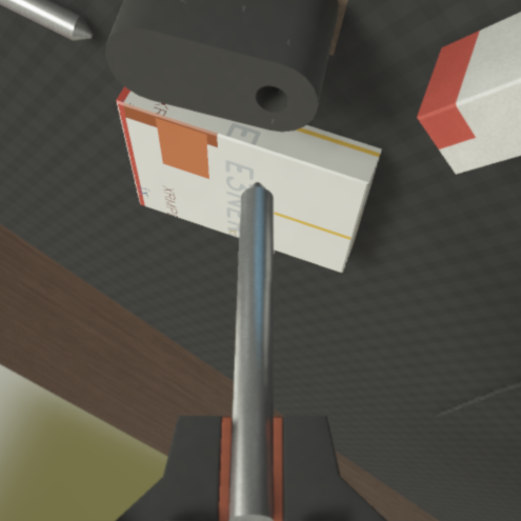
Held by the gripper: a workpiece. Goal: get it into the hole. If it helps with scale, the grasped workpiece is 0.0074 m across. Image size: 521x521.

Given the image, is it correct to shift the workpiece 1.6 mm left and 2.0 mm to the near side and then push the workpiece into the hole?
Not yet. Tilt the workpiece's rear end 9° left and 9° to the far side, pivoting on its leading end. Then make that move, and guide it straight in.
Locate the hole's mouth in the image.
(271, 99)
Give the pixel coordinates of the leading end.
(257, 184)
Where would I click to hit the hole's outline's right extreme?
(288, 104)
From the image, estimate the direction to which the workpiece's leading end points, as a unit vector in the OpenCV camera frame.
[0.00, -0.88, 0.48]
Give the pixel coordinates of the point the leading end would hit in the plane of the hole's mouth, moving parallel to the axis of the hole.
(276, 107)
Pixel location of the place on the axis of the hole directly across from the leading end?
(252, 176)
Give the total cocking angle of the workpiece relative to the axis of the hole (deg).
13°
